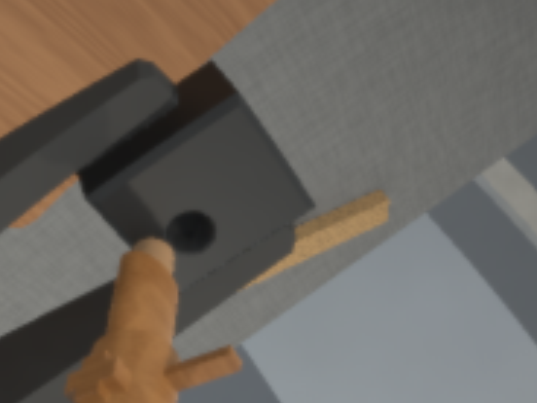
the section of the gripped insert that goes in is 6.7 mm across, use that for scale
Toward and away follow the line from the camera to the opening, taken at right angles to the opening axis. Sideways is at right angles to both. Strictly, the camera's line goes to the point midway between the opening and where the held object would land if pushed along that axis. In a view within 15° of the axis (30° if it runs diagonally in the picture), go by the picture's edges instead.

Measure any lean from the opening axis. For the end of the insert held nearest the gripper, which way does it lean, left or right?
left
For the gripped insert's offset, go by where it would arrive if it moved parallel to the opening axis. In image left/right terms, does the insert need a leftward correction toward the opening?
No
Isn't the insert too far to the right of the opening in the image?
No
